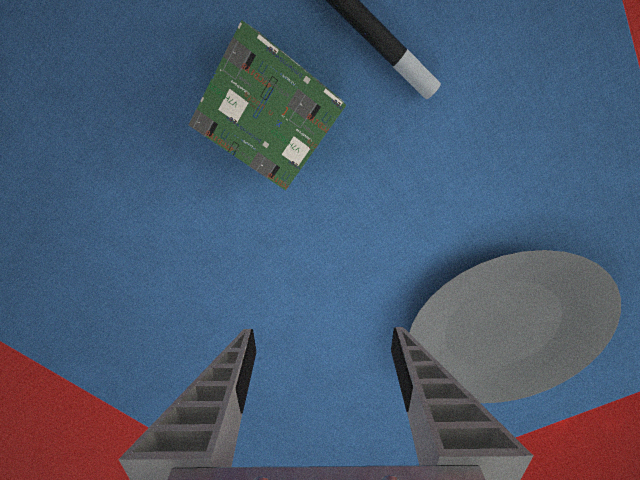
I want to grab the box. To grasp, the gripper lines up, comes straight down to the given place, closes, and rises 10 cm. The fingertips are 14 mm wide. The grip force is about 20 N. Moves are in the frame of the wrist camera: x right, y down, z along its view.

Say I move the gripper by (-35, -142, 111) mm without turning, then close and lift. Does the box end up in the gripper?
No

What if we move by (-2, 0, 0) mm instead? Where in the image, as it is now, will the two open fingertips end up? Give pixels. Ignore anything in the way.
(249, 340) and (386, 339)

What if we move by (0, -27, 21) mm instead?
(263, 274) and (382, 273)

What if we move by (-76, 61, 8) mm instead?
(96, 464) and (225, 463)

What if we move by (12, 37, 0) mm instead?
(282, 424) and (419, 423)
